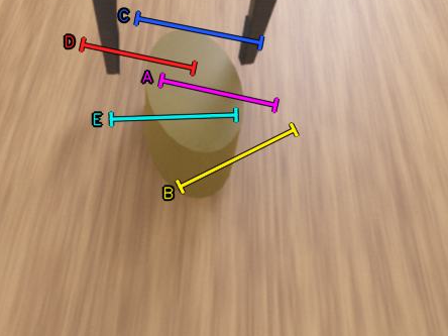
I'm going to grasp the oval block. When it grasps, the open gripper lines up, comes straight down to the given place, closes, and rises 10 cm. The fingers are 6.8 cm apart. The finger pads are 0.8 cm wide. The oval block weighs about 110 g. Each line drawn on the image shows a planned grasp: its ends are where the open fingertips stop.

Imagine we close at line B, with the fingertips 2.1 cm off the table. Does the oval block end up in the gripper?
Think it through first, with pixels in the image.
Open fingertips: (180, 186) and (294, 129)
Way in: clear.
The fingers overlap it by 1.6 cm from their tips.
They only catch its edge, so the first finger pushes it aside.
Answer: No
